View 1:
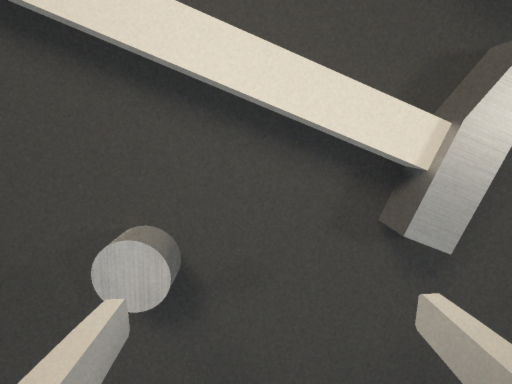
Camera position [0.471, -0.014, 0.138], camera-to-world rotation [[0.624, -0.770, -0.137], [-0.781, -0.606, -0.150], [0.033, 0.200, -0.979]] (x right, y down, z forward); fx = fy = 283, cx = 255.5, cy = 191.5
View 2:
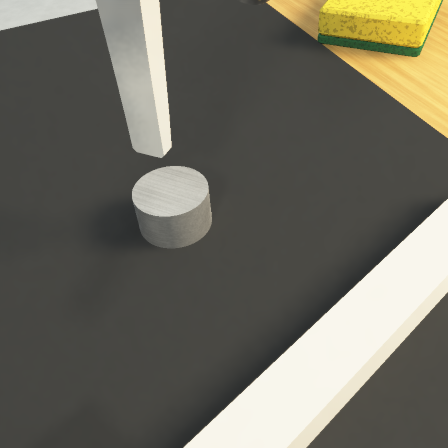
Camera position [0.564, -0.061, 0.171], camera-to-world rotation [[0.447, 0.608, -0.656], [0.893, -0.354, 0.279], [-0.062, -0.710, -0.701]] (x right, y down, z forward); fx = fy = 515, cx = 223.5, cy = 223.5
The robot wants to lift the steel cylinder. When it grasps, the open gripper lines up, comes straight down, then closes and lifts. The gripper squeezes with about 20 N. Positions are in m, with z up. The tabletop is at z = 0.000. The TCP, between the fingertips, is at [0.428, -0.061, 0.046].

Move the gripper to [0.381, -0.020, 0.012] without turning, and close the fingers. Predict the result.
It's held firmly, and lifts cleanly.

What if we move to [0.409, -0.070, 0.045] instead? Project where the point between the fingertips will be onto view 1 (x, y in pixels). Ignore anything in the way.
[260, 359]

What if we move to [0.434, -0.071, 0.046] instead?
[306, 314]
